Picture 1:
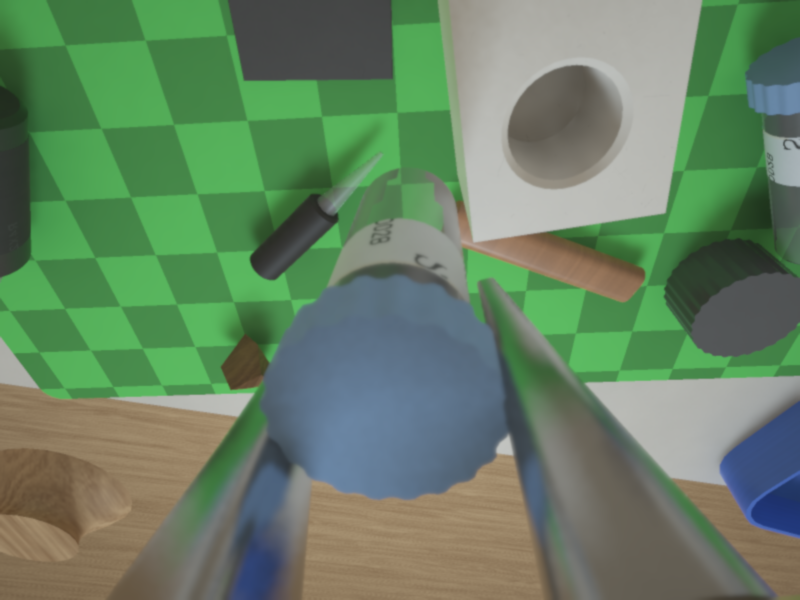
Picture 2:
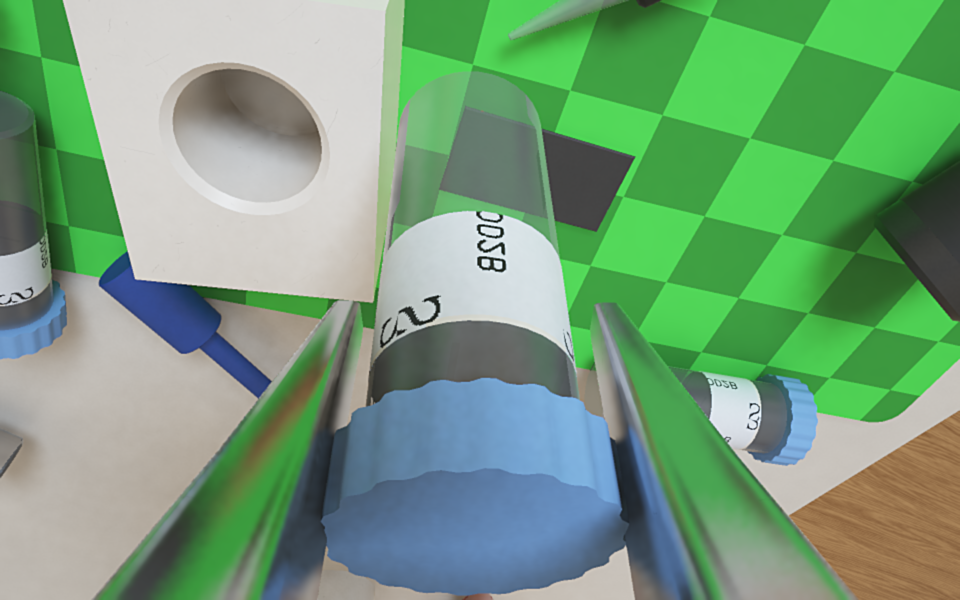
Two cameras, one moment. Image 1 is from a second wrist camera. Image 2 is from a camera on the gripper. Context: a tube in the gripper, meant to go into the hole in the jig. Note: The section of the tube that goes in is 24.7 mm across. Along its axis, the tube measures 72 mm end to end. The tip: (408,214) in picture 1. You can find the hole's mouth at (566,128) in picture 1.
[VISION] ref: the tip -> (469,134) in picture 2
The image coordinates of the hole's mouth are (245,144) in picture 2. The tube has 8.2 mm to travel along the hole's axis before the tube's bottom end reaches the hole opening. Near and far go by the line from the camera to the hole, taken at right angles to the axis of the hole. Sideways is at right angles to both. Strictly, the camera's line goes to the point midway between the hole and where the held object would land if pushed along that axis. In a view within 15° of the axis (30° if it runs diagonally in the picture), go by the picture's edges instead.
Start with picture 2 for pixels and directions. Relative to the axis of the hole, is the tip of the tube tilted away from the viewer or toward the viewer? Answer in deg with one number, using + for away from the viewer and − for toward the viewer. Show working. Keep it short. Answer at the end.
If it were straight, the tube would be seen about 26° from end-on
It's seen about 33° from end-on
Its back end leans 33 - 26 = 7° away from the viewer, so its tip points toward the viewer
Answer: -7
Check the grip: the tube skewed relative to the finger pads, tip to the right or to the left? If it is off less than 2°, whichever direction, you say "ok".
ok
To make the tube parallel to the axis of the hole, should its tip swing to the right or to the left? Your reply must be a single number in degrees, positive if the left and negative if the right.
-3
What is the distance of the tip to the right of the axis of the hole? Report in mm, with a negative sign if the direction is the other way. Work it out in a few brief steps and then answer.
Tip at (469,134), hole at (245,144)
Gap along the axis ≈ 8.2 mm
Pushed straight in, it lands at (470,113)
Its miss has a component of 205.7 px to the right
Scale that way ≈ 5.55 px/mm
Offset = 205.7 / 5.55 = 37.1 mm
Answer: 37.1
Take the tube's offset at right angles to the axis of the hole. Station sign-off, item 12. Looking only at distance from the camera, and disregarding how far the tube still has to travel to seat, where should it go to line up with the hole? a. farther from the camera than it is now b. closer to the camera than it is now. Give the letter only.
a
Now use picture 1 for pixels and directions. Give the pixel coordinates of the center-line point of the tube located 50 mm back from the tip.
(395,322)
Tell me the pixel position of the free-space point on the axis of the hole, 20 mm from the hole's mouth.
(592,158)
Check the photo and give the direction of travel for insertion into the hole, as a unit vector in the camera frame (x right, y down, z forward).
[0.01, -0.60, 0.80]
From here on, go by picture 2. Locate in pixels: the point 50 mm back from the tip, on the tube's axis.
(472,366)
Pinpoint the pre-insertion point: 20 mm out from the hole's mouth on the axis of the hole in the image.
(213,201)
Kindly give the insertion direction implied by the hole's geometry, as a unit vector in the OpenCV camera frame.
[-0.01, -0.65, 0.76]
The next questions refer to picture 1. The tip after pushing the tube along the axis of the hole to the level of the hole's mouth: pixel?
(407,200)
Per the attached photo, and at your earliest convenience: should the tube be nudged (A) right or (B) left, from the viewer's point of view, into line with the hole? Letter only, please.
A
